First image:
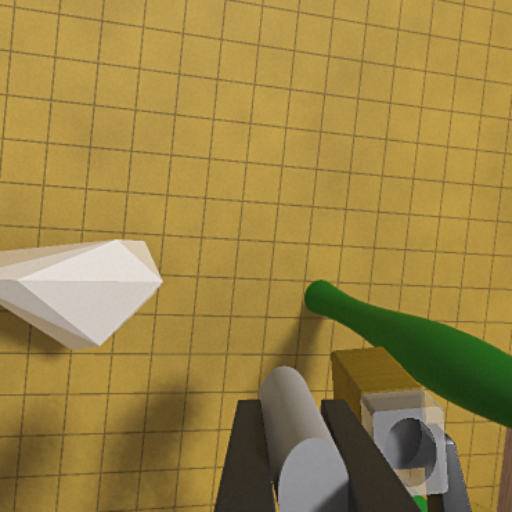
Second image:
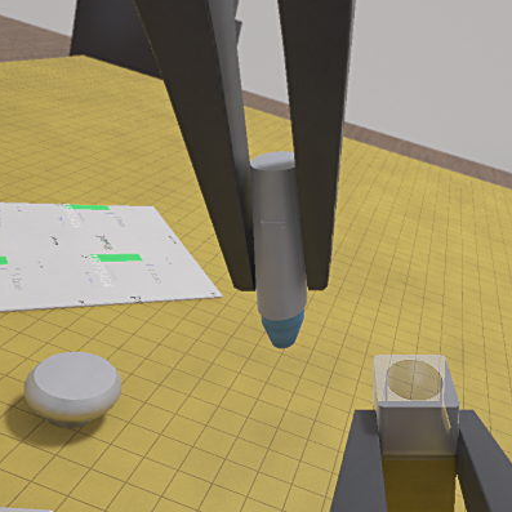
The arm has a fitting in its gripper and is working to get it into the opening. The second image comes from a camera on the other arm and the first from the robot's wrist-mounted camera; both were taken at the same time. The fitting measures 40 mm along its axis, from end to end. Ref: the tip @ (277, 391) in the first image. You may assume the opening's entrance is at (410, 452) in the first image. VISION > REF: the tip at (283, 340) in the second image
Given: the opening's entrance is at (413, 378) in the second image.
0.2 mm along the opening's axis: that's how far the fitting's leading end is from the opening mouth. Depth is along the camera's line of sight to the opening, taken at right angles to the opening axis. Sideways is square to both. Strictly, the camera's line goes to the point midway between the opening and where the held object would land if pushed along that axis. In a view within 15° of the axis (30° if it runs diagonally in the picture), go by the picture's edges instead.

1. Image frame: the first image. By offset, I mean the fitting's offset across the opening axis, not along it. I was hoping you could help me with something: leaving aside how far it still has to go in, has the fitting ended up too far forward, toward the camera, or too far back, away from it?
forward
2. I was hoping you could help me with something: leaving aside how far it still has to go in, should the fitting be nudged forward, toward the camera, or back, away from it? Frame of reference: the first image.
back
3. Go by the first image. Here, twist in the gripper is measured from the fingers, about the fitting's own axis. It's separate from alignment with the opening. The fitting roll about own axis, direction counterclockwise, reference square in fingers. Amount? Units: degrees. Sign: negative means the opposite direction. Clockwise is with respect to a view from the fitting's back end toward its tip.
0
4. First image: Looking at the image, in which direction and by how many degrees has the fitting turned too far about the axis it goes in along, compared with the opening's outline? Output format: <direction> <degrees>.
clockwise 4
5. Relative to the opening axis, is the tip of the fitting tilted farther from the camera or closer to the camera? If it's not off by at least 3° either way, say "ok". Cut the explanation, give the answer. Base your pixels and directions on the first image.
ok
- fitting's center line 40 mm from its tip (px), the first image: (313, 493)
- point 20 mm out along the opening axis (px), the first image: (446, 502)
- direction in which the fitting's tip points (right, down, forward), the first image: [-0.03, -0.06, 1.00]
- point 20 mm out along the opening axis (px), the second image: (416, 283)
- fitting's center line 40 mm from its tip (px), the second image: (277, 162)
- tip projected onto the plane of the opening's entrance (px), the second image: (283, 341)
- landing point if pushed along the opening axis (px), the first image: (277, 391)
